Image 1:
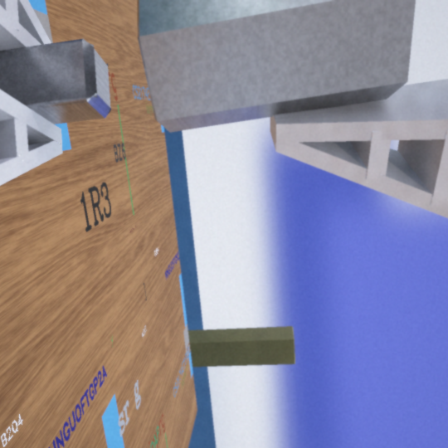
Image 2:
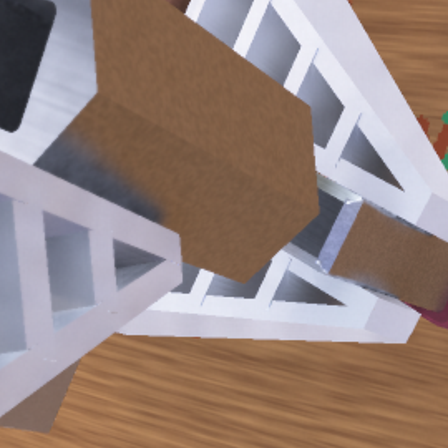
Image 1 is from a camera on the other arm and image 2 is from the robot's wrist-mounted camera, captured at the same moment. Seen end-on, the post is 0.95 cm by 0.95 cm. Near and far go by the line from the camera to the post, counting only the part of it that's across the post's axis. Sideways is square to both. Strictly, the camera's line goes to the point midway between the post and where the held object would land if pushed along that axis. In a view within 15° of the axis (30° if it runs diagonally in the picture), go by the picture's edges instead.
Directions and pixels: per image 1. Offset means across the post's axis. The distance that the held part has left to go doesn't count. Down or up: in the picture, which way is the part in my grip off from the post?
up

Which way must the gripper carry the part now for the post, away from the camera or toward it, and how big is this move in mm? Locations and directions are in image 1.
Away from the camera, 3.5 mm.

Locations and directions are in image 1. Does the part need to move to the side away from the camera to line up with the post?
Yes

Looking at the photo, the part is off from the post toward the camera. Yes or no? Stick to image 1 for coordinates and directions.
Yes

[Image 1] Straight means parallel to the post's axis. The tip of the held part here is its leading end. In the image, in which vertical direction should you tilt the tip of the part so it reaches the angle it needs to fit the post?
Up
